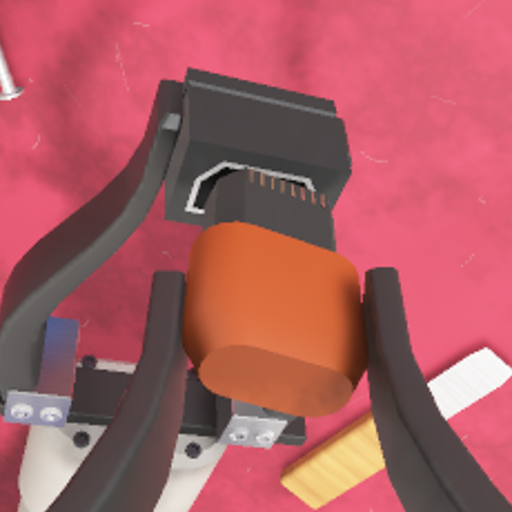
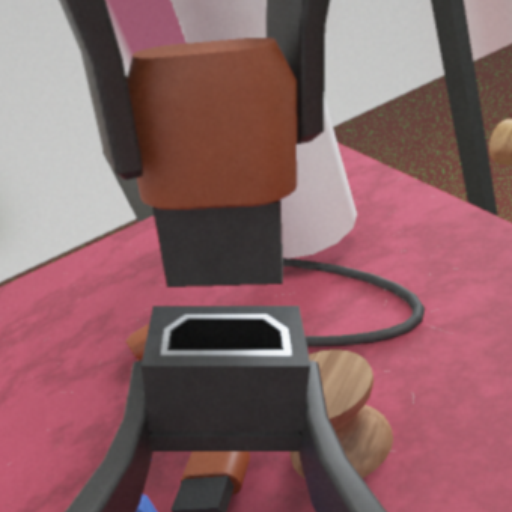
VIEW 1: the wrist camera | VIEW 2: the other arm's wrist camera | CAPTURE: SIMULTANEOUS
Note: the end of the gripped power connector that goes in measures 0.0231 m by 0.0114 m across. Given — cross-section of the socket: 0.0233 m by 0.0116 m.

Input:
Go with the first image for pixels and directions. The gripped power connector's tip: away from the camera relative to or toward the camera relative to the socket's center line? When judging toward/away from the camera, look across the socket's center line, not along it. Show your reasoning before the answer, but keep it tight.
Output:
The first image: tip at (274, 203), socket at (256, 196)
The second image: tip at (226, 272), socket at (225, 333)
Let g be the gap along the axis, d the offset away from the first image's camera, and s the offset to the right in the first image
s ≈ 3.2 mm
In the first image it looks 1.6 mm out along the axis: 0.66 g + 0.75 d - 0.01 s = 1.6
In the second image it looks 12.6 mm out along the axis: 0.8 g - 0.54 d + 0.24 s = 12.6
Solving: g = 10.2 mm, d = -6.8 mm
=> Toward
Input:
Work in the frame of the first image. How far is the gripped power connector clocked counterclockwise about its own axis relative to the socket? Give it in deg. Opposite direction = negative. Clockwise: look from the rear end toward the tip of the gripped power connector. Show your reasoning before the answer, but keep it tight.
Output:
Across its tip, its midline runs from (215, 183) to (330, 223)
Matched to the socket, that would run from (213, 188) to (333, 218)
So it's rolled about 6° clockwise
=> -6
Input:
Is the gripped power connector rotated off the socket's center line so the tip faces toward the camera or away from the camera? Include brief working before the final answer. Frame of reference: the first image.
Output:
If it were straight, the gripped power connector would be seen about 42° from end-on
It's seen about 39° from end-on
Its rear end leans 42 - 39 = 3° toward the camera, so its tip points away from the camera
=> Away
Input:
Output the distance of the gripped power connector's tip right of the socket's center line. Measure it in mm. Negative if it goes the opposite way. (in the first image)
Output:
3.2
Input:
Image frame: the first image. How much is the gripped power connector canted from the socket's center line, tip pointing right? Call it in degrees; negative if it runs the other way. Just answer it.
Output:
4
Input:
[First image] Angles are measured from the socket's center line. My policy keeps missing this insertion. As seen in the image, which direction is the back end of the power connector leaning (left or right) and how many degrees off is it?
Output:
Left, 4 degrees
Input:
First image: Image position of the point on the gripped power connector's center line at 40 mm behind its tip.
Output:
(276, 376)
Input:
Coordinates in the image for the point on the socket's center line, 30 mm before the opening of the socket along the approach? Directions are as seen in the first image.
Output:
(270, 312)
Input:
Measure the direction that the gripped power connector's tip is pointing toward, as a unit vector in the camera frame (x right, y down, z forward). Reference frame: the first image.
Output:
[0.00, -0.67, 0.74]
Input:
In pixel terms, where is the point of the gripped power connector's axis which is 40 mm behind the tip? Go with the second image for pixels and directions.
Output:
(204, 55)
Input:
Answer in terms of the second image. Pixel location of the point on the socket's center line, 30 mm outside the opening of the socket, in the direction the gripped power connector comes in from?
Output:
(225, 193)
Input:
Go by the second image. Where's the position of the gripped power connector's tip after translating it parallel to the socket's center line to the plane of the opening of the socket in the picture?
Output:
(226, 313)
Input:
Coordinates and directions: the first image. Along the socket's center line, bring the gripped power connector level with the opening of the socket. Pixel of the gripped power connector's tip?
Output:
(269, 168)
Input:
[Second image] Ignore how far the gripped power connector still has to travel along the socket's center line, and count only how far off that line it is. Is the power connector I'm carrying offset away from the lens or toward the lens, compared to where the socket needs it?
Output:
It's offset away from the lens.
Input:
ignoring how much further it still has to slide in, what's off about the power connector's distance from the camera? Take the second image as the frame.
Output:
it's too far
